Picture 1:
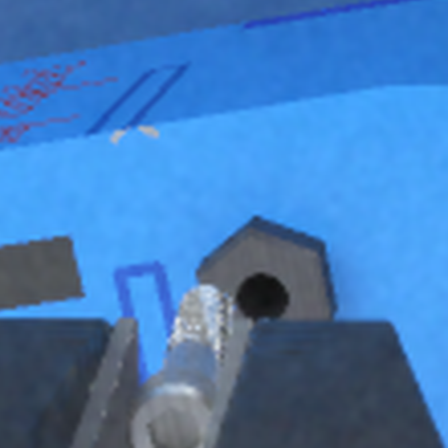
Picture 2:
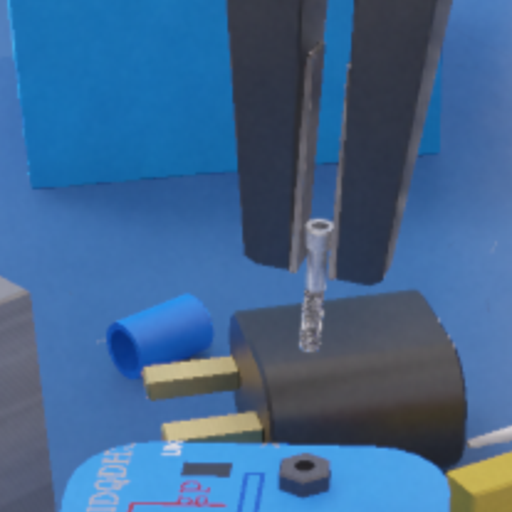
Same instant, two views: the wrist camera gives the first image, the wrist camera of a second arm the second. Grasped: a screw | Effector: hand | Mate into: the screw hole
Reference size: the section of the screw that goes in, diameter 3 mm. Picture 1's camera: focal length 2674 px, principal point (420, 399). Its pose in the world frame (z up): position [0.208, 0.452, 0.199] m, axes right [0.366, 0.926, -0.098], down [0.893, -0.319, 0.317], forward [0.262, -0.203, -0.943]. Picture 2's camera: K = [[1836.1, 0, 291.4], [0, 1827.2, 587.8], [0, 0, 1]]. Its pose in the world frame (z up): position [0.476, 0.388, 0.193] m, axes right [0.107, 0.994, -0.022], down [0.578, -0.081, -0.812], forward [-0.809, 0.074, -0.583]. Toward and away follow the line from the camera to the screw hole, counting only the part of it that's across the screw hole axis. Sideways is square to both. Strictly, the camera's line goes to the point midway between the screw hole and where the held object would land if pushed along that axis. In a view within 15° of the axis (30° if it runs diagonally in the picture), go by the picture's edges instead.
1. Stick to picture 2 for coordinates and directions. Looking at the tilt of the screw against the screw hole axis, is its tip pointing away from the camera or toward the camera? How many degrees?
away, 1.8 degrees
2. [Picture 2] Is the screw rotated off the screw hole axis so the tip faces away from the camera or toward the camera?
away
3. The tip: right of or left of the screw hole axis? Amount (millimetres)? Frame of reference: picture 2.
right, 1.1 mm
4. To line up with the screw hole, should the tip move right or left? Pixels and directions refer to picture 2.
left
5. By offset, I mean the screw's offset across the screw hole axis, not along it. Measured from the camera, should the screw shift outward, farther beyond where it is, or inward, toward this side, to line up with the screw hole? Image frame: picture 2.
Inward
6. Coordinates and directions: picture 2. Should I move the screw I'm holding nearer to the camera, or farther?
I should move it nearer.
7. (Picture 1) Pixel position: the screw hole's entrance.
(262, 298)
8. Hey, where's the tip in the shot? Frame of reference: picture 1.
(206, 310)
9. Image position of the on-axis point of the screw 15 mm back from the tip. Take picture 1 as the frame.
(183, 400)
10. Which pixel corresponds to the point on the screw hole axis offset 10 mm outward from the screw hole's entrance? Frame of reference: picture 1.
(235, 348)
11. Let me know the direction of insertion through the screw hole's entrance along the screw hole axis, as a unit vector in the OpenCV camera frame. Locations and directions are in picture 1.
[0.10, -0.32, 0.94]
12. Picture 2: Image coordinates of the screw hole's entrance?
(304, 465)
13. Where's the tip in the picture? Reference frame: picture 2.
(309, 347)
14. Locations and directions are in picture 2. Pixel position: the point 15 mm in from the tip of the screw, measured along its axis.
(317, 256)
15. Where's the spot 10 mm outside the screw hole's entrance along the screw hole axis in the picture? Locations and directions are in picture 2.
(303, 408)
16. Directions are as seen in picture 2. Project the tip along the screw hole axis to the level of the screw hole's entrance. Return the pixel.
(311, 450)
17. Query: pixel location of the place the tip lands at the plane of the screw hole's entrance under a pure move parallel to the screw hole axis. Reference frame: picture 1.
(258, 225)
